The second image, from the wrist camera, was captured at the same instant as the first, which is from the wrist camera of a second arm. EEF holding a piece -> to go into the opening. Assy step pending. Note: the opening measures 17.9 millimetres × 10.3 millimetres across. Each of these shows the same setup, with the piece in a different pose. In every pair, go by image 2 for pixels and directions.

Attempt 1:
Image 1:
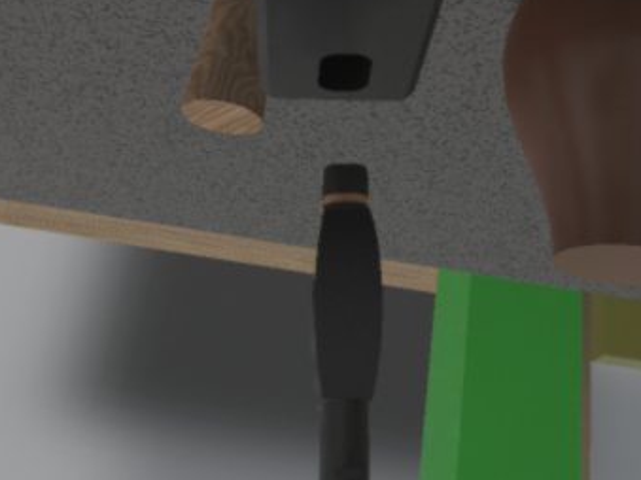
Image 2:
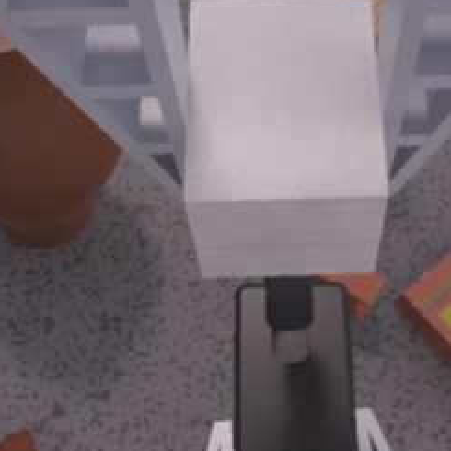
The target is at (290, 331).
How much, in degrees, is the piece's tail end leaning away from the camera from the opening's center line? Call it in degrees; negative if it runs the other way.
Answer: 0

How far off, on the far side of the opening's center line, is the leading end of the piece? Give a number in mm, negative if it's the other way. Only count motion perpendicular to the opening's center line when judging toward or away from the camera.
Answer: 0.0

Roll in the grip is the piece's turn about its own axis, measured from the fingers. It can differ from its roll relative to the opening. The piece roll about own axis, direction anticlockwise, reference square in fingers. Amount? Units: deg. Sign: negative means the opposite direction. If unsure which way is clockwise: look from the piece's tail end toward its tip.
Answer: 0

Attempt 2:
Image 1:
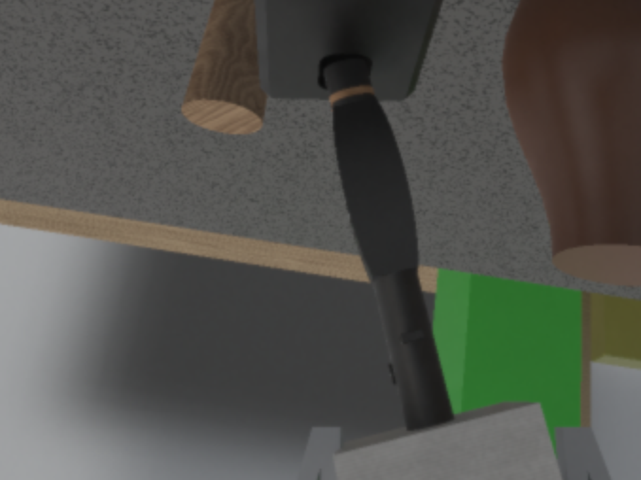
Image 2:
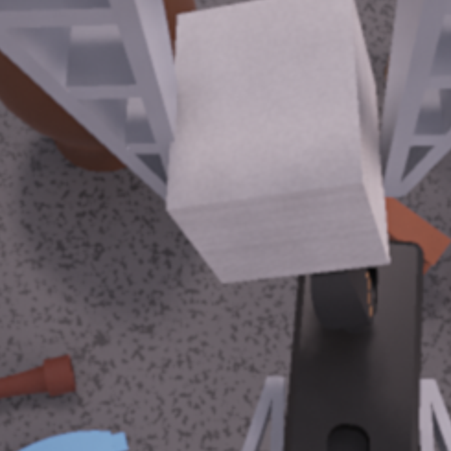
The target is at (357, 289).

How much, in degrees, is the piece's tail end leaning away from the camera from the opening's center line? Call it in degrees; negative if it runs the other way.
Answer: 2

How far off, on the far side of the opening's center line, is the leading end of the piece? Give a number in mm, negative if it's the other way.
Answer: -4.8

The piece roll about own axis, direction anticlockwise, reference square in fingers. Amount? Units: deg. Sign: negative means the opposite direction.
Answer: -1

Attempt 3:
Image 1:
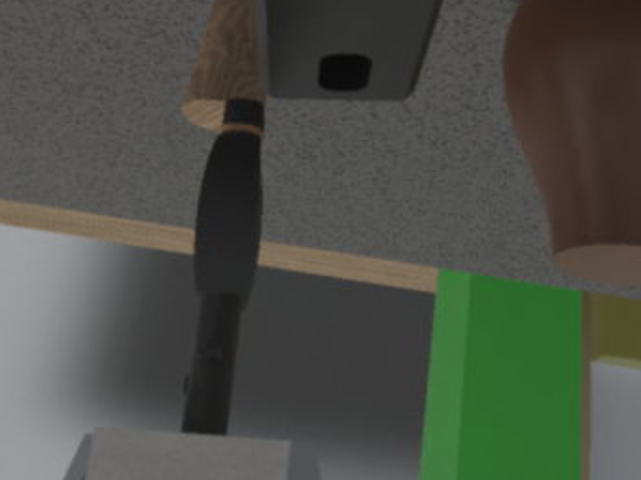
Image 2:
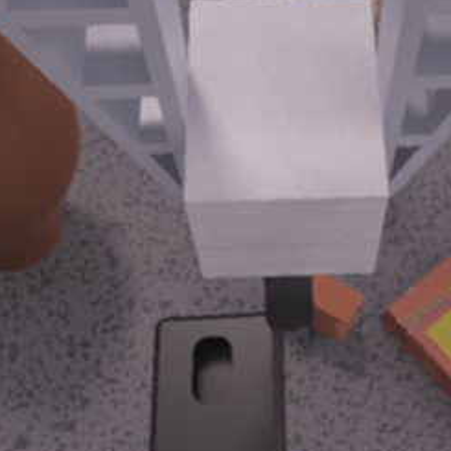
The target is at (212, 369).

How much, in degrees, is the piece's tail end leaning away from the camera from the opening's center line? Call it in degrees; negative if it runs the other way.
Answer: -1

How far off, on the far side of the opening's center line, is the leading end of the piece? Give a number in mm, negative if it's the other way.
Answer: 9.0

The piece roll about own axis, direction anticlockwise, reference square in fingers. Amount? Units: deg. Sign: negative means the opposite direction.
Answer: 0

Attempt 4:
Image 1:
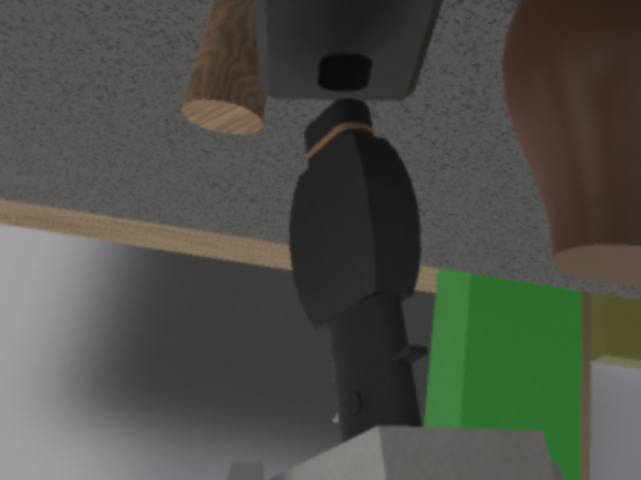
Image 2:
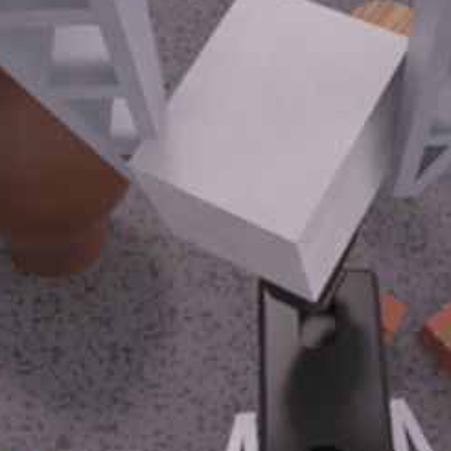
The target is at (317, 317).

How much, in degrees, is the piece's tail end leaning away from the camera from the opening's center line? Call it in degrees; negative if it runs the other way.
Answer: -10

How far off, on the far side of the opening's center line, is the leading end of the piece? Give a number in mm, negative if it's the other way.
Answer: 4.5

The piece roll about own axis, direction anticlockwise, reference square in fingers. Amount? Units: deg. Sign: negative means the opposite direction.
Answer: -31

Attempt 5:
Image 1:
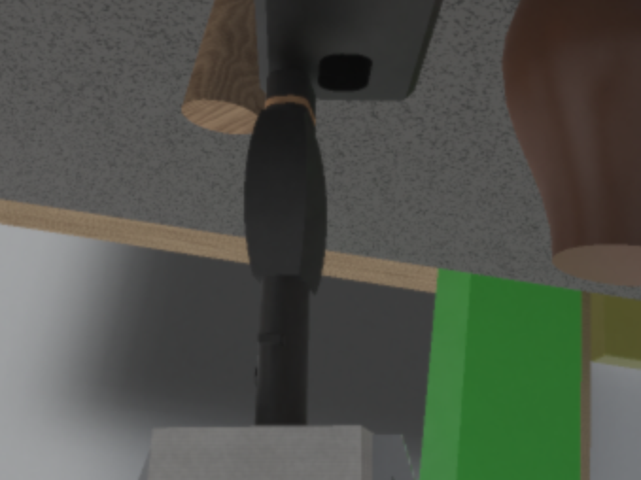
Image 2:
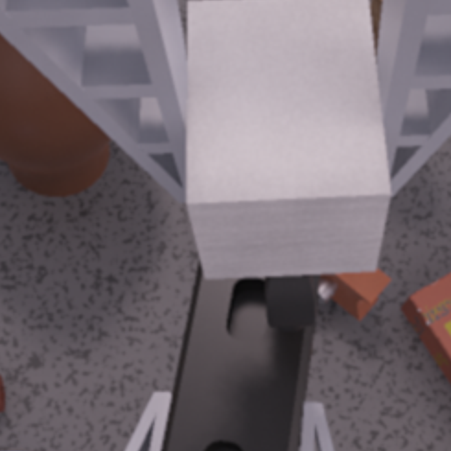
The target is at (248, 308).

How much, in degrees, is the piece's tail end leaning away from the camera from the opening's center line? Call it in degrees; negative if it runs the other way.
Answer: 0

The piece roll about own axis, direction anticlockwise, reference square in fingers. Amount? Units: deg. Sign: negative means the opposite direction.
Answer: 1

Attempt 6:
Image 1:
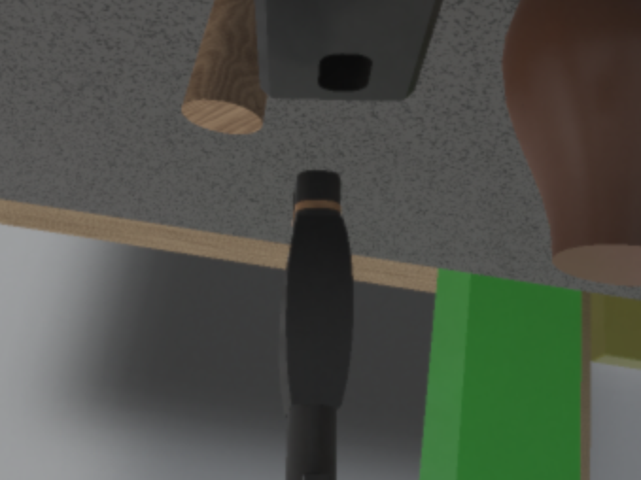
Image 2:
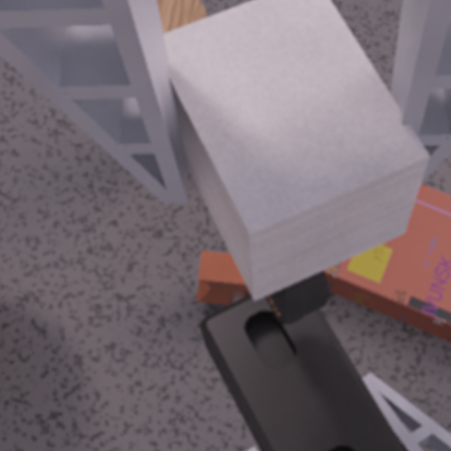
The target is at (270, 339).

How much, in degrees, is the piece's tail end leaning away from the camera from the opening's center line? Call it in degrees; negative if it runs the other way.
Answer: -1

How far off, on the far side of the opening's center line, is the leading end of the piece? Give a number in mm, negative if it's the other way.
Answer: 3.7

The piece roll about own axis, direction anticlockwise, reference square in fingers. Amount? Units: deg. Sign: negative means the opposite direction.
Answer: 24
